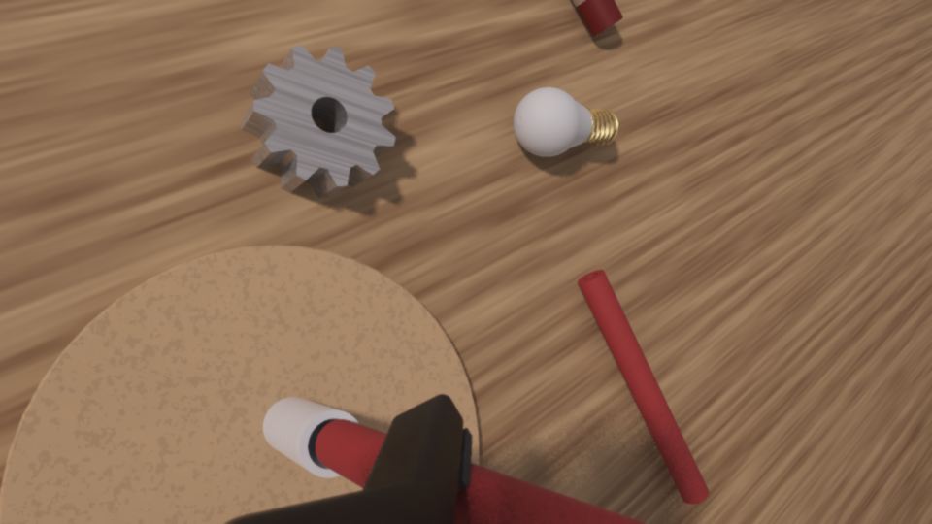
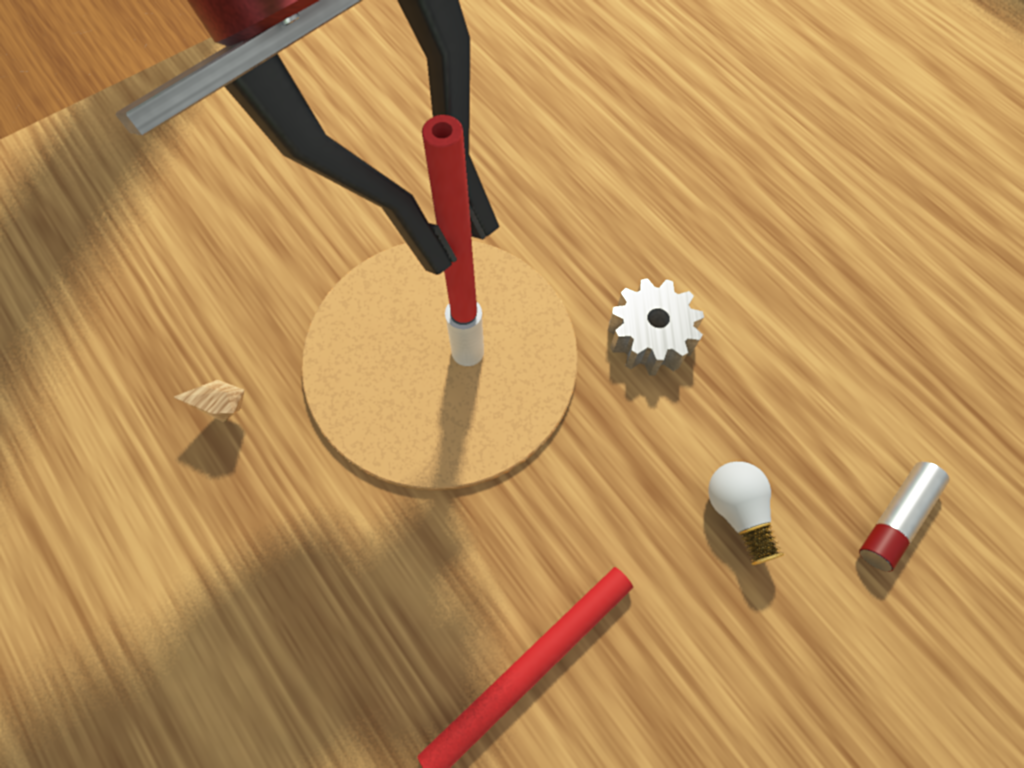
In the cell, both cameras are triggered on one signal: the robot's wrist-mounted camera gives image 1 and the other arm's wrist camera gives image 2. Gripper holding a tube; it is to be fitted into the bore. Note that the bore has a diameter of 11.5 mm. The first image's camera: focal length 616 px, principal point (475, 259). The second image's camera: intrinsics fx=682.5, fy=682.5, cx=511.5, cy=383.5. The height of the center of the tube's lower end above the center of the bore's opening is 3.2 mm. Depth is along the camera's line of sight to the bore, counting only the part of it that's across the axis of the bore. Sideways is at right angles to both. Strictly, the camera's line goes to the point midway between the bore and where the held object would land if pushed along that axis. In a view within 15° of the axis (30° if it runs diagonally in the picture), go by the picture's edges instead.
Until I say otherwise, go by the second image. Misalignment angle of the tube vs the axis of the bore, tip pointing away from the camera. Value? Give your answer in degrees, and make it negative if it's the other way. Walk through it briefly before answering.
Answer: If it were straight, the tube would be seen about 29° from end-on
It's seen about 28° from end-on
Its back end leans 29 - 28 = 1° towards the camera, so its tip points away from the camera
So: +1
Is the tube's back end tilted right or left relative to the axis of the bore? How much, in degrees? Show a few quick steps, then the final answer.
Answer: Tip at (464, 310)
50 mm back along its center line: (455, 242)
If it were straight, that would be at (456, 241)
The difference has a component of 0.6 px left
At about 2.89 px/mm, that's 0.6 / 2.89 = 0.2 mm
Its back end leans asin(0.2 / 50) = 0° that way
So: 0°
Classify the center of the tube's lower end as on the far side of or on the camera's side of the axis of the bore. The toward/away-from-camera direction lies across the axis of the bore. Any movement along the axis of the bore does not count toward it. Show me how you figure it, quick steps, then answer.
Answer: The second image: tip at (464, 310), bore at (463, 313)
The first image: tip at (339, 444), bore at (332, 443)
Let g be the gap along the axis, d the offset away from the second image's camera, and s the offset to the right in the second image
s ≈ 0.3 mm
In the second image it looks 1.0 mm out along the axis: 0.48 g + 0.88 d = 1.0
In the first image it looks 1.5 mm out along the axis: 0.35 g - 0.85 d - 0.4 s = 1.5
Solving: g = 3.2 mm, d = -0.6 mm
So: Camera's side
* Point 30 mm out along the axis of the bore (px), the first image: (381, 466)
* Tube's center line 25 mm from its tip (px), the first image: (382, 463)
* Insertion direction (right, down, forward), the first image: [-0.51, 0.11, 0.85]
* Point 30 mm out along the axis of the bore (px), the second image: (459, 275)
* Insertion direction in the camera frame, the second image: [-0.01, 0.38, 0.92]
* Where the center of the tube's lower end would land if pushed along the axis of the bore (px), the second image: (464, 314)
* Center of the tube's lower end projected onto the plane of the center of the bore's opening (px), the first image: (335, 442)
